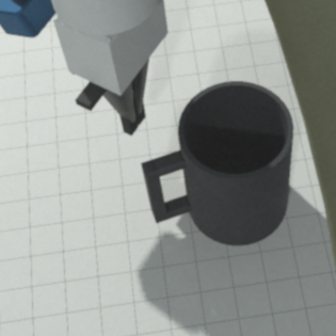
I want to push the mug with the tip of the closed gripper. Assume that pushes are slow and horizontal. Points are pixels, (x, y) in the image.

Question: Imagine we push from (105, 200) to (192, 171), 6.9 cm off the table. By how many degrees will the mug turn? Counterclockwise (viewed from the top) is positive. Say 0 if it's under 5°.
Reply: 0

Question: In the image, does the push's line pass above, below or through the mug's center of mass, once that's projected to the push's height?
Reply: Through it

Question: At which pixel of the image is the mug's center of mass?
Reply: (228, 174)
